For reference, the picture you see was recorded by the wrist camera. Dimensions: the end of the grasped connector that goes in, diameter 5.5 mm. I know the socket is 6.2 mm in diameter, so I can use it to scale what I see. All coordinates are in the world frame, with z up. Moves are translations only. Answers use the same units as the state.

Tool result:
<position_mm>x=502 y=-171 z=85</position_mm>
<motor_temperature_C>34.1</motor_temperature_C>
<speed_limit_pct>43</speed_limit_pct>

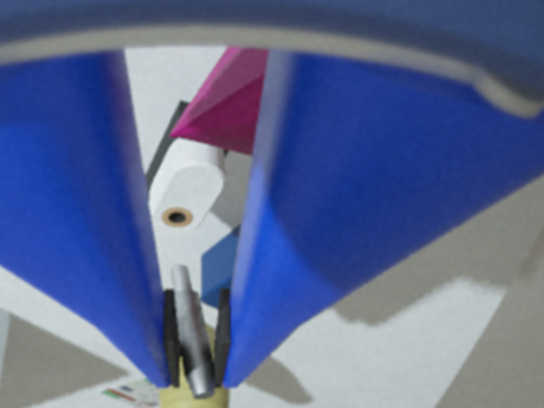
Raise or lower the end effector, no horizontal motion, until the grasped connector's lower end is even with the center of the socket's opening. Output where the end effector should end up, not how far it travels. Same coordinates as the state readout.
x=502 y=-171 z=62
